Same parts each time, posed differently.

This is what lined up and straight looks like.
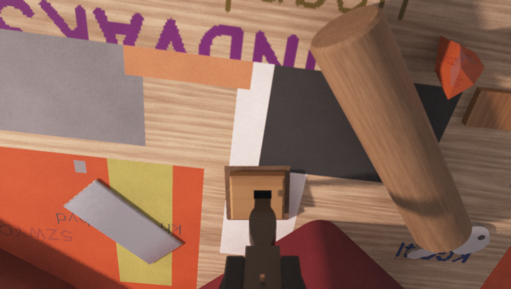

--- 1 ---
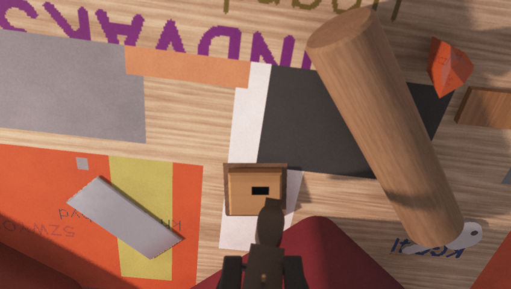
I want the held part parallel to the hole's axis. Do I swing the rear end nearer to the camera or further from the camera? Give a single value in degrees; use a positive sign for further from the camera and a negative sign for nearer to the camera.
0
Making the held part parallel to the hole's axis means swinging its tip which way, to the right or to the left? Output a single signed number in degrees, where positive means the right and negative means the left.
-5
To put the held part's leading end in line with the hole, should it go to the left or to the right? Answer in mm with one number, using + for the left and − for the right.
6.1
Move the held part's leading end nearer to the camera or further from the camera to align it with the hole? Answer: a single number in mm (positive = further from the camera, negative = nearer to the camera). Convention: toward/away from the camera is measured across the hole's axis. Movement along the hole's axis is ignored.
0.9
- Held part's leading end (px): (273, 201)
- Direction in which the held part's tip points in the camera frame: [0.09, -0.39, 0.92]

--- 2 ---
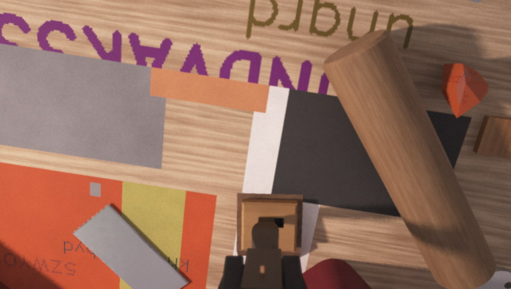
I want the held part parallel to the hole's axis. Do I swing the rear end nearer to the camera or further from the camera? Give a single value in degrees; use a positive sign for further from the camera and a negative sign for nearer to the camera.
-1
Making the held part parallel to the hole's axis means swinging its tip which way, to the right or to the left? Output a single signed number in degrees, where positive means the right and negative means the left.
0
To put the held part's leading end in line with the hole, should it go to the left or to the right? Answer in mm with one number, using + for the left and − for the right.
-3.9
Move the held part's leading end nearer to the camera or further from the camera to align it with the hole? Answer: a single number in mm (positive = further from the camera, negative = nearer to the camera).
0.9
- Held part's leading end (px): (266, 220)
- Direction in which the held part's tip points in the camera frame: [0.03, -0.17, 0.98]

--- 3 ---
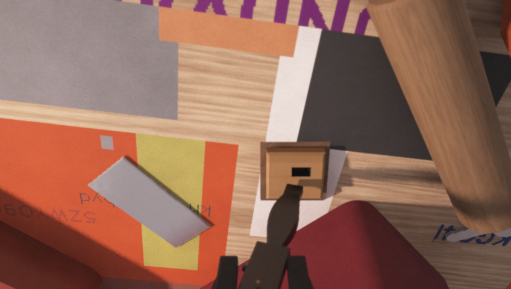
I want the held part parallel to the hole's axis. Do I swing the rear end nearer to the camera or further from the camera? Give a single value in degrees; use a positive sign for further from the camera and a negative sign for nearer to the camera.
-8
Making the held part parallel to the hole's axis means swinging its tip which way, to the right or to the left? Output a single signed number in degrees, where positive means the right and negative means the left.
-19
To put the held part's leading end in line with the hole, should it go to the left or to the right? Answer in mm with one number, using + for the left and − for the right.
-4.0
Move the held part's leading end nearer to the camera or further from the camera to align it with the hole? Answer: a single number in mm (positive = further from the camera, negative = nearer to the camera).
-5.0
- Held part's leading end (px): (295, 187)
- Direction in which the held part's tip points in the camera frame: [0.29, -0.55, 0.78]

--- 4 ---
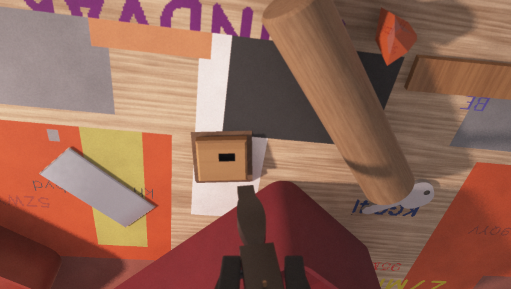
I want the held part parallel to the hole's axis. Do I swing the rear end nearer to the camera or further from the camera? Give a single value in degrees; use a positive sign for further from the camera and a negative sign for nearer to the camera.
-7
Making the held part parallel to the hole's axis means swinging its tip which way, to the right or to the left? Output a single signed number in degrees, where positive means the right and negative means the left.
6
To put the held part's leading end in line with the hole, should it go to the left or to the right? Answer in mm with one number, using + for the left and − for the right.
9.3
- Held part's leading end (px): (245, 188)
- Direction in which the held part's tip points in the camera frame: [-0.15, -0.54, 0.83]

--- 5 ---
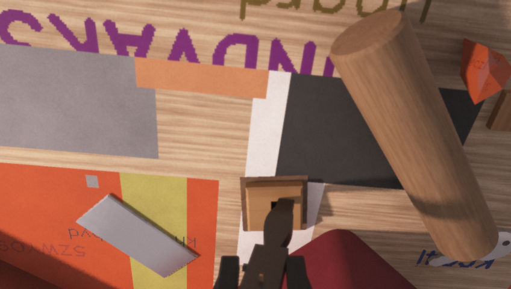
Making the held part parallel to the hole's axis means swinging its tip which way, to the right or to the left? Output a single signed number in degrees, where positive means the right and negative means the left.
-12
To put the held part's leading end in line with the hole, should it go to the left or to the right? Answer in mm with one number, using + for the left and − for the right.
3.0
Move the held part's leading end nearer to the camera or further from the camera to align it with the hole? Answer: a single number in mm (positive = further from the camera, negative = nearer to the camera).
2.1
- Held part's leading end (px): (286, 202)
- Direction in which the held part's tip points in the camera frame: [0.21, -0.38, 0.90]

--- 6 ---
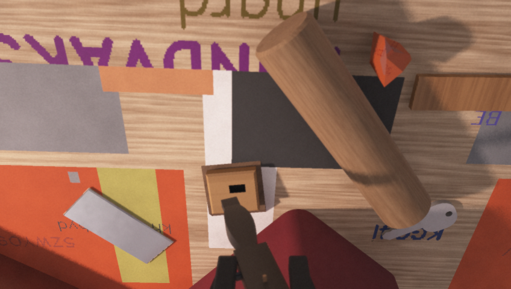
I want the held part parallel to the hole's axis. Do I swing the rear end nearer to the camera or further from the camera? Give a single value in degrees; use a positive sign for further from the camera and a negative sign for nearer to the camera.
-1
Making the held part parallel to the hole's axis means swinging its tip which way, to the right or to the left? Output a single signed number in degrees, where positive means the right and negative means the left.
18
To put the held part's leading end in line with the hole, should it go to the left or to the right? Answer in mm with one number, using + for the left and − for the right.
-3.1
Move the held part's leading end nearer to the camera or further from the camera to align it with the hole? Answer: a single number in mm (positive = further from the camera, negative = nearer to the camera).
7.0
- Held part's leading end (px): (229, 201)
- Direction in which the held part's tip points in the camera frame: [-0.30, -0.40, 0.87]

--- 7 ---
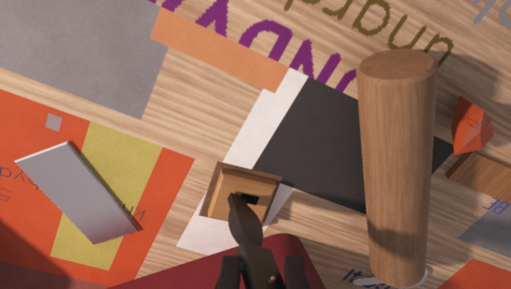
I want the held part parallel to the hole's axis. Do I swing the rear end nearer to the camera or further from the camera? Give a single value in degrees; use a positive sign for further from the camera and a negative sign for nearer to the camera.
-3
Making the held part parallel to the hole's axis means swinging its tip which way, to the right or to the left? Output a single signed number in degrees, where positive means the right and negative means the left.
7
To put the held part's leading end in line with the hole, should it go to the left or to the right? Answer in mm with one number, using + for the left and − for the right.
-6.0
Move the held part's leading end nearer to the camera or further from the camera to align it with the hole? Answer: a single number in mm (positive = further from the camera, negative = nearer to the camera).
2.5
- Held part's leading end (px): (235, 197)
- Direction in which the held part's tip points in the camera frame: [-0.24, -0.44, 0.87]
